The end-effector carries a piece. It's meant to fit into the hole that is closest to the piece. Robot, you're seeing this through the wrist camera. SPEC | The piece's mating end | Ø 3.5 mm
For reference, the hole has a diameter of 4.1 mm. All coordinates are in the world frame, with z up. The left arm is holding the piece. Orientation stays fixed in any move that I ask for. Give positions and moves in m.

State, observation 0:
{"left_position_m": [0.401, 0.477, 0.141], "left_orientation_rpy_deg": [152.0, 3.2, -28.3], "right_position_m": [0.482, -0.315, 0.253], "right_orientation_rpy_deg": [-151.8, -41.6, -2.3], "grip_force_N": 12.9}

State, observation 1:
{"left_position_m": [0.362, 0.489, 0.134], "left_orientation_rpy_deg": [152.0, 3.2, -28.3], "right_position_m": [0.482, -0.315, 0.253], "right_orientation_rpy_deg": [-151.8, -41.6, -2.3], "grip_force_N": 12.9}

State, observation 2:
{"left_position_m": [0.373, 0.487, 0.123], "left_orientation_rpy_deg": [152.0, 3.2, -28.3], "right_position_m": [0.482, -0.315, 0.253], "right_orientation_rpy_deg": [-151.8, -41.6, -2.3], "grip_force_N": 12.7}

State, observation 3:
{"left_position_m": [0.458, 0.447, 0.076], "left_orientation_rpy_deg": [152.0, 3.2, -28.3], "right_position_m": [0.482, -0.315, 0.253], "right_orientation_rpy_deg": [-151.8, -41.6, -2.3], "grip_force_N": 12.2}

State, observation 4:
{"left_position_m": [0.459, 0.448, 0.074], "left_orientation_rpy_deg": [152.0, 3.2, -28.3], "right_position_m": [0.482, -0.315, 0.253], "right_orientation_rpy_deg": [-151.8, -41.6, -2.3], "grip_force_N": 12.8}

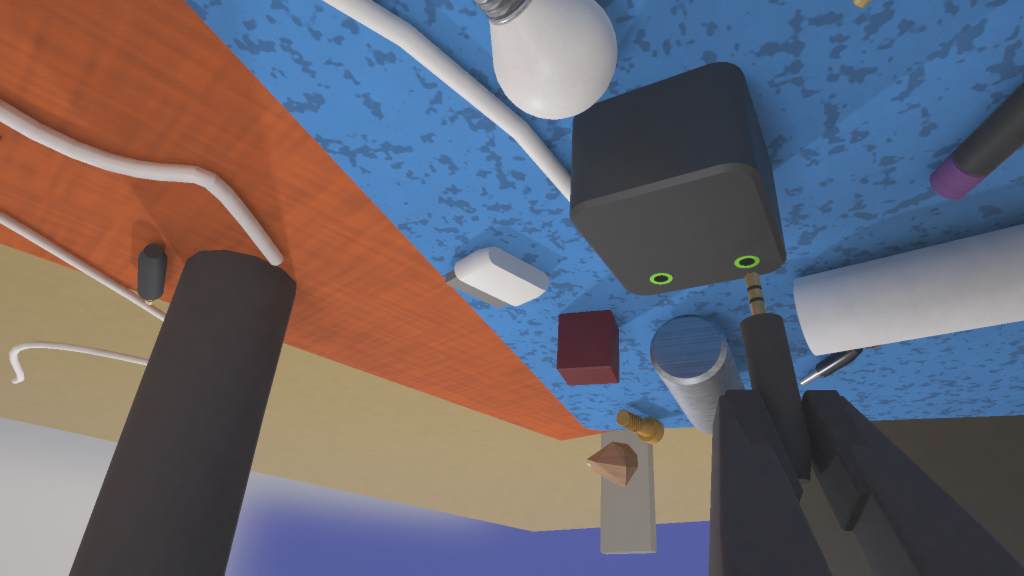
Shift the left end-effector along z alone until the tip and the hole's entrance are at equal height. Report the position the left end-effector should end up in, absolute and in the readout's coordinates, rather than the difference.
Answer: [0.459, 0.448, 0.069]
